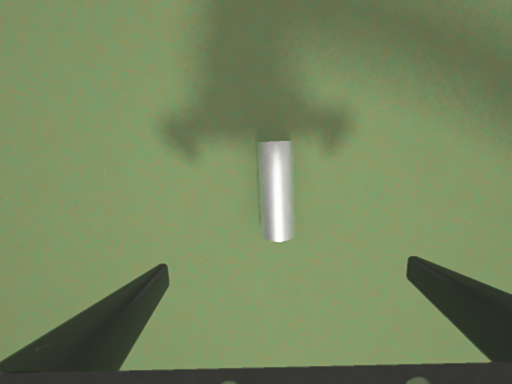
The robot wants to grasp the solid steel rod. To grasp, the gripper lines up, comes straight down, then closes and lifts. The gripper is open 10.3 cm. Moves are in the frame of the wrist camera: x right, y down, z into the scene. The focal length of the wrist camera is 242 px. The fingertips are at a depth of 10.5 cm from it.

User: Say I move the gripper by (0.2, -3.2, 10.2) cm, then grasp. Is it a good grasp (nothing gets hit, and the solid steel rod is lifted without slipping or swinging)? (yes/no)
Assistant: yes

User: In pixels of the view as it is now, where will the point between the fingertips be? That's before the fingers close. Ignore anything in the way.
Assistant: (274, 194)
